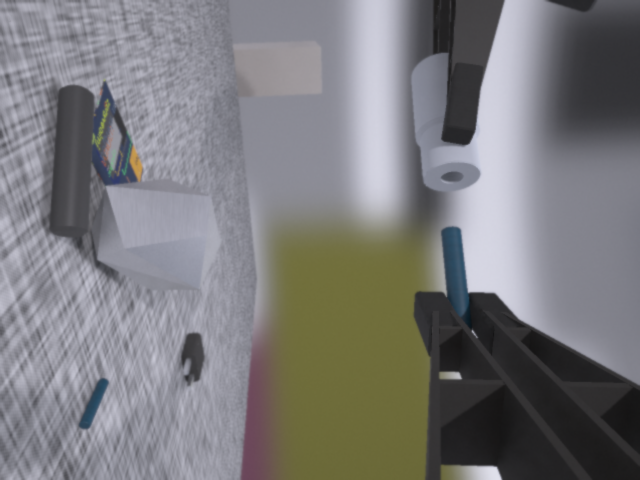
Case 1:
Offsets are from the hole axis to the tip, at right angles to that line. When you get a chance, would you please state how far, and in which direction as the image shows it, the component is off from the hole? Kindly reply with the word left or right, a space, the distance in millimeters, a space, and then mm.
left 2.2 mm

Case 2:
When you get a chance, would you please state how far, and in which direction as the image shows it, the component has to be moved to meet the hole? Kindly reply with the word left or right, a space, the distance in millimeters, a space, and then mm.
right 2.2 mm

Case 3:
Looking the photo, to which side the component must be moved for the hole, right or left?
Right
